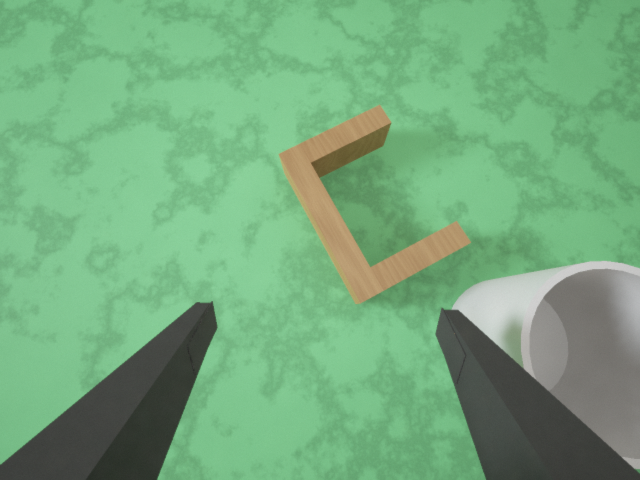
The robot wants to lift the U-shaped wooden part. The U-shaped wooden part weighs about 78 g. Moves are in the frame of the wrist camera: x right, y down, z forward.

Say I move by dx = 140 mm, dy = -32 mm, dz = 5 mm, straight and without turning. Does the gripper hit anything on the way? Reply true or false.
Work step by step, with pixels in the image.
Path of the gripper's tip: [325, 317] to [633, 245]
Height above the table: 87 mm to 87 mm
After 34 mm, a finger hits the mug at [525, 319].
Answer: true
